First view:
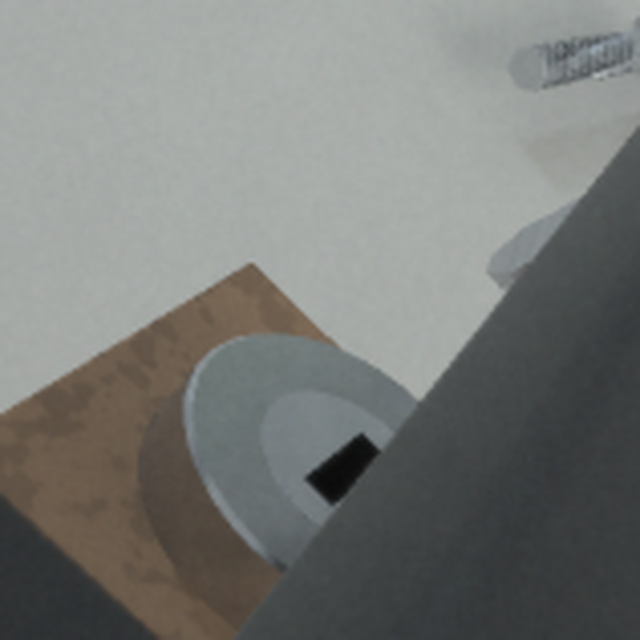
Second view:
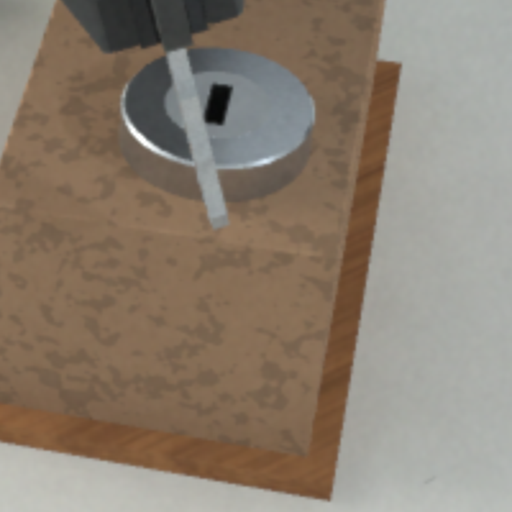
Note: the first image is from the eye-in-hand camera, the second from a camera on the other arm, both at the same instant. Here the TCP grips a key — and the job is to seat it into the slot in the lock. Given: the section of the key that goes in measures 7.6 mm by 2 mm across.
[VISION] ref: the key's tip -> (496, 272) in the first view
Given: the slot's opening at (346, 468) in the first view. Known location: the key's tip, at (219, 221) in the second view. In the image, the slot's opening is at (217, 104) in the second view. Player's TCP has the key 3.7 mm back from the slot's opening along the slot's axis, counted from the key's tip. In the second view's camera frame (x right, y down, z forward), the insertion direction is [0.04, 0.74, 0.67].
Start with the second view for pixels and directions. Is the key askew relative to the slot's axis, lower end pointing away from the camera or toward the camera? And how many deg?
0°
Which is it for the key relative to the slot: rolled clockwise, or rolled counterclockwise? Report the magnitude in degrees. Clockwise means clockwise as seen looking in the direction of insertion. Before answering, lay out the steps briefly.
Across its lower end, its midline runs from (210, 223) to (227, 219)
Matched to the slot, that would run from (210, 221) to (227, 221)
So it's rolled about 21° counterclockwise
Final answer: counterclockwise, 21°
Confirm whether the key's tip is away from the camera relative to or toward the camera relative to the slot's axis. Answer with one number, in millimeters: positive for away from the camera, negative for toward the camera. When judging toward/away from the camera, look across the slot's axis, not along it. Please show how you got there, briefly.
The second view: lower end at (219, 221), slot at (217, 104)
The first view: lower end at (496, 272), slot at (346, 468)
Let g be the gap along the axis, d the offset away from the second view's camera, and s the offset to the right in the second view
s ≈ 1.6 mm
In the second view it looks -14.0 mm out along the axis: 0.78 g + 0.63 d = -14.0
In the first view it looks 18.5 mm out along the axis: 0.82 g - 0.58 d = 18.5
Solving: g = 3.6 mm, d = -26.7 mm
Final answer: -26.7
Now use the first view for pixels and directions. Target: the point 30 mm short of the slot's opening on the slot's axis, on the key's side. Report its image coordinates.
(608, 177)
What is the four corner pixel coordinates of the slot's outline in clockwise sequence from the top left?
(302, 478), (360, 431), (389, 459), (332, 507)
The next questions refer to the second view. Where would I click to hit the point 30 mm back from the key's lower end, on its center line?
(168, 22)
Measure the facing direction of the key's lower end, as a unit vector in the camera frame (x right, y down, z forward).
[0.29, 0.74, 0.60]
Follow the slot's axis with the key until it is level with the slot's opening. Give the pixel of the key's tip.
(217, 244)
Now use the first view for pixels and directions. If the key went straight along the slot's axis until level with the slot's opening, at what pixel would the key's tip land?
(469, 303)
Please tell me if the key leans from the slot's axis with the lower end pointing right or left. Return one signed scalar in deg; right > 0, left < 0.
-15
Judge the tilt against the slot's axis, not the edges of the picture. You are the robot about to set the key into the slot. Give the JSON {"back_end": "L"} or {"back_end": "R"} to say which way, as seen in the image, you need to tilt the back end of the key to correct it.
{"back_end": "L"}
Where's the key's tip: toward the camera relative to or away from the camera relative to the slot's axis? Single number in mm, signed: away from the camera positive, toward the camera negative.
+26.8
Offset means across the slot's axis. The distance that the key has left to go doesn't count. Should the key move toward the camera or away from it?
toward
